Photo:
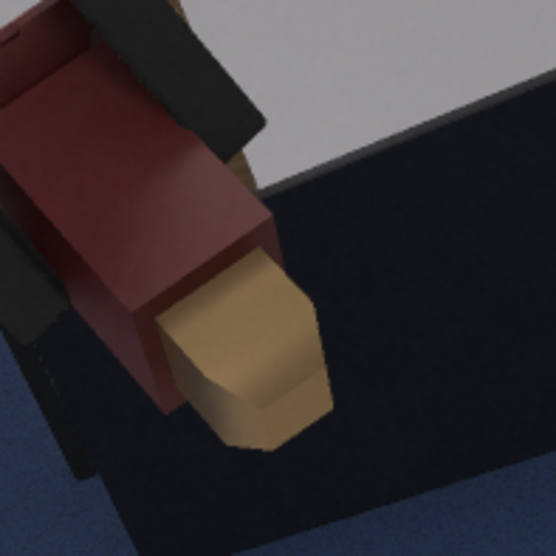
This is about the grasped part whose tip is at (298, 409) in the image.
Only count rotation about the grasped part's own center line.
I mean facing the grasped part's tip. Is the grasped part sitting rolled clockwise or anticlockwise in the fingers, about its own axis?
clockwise
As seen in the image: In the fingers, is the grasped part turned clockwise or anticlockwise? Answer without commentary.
clockwise
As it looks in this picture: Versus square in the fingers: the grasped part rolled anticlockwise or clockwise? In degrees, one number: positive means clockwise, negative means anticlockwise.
17
